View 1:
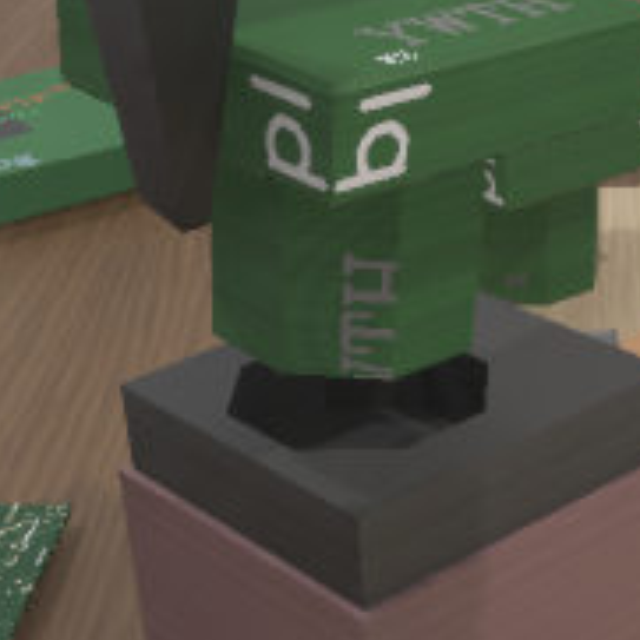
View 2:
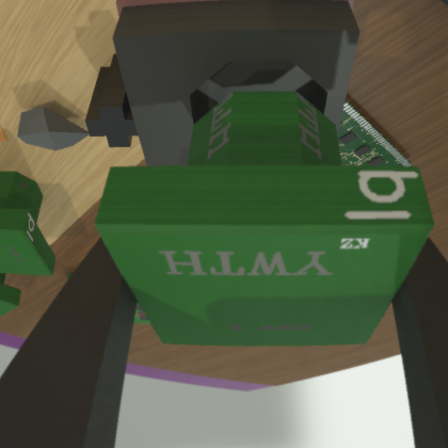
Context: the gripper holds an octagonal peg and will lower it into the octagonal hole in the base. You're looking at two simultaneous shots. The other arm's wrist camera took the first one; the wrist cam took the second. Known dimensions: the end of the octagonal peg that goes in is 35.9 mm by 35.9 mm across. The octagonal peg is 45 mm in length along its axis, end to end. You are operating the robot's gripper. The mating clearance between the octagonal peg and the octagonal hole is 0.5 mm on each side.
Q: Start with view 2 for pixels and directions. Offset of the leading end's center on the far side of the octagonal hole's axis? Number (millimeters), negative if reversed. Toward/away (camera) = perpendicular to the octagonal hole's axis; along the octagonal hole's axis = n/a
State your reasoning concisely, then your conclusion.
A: View 2: leading end at (264, 144), octagonal hole at (258, 113)
View 1: leading end at (345, 318), octagonal hole at (359, 388)
Let g be the gap along the axis, d the offset away from view 2's camera, and s the offset to the right in view 2
s ≈ 0.9 mm
In view 2 it looks 8.5 mm out along the axis: 0.71 g + 0.7 d = 8.5
In view 1 it looks -1.3 mm across the axis (right is positive): -0.68 d - 0.74 s = -1.3
Solving: g = 11.1 mm, d = 0.9 mm
=> 0.9

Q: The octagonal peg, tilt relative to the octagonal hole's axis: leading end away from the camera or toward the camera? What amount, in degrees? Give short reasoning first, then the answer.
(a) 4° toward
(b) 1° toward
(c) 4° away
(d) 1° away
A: Leading end at (264, 144)
30 mm back along its center line: (264, 241)
If it were straight, that would be at (272, 246)
The difference has a component of 4.7 px toward the camera
At about 2.09 px/mm, that's 4.7 / 2.09 = 2.2 mm
Its rear end leans asin(2.2 / 30) = 4° that way, so its leading end points away from the camera
=> c

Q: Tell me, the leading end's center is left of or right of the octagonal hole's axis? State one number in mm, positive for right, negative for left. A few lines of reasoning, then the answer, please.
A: Leading end at (264, 144), octagonal hole at (258, 113)
Gap along the axis ≈ 11.0 mm
Pushed straight in, it lands at (262, 115)
Its miss has a component of 3.3 px right
Scale that way ≈ 3.6 px/mm
Offset = 3.3 / 3.6 = 0.9 mm
=> 0.9
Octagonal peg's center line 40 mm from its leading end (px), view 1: (354, 32)
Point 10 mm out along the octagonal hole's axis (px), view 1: (355, 324)
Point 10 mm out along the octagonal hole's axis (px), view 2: (260, 140)
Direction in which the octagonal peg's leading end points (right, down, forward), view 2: [0.00, -0.79, 0.61]
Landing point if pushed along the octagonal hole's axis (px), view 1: (350, 388)
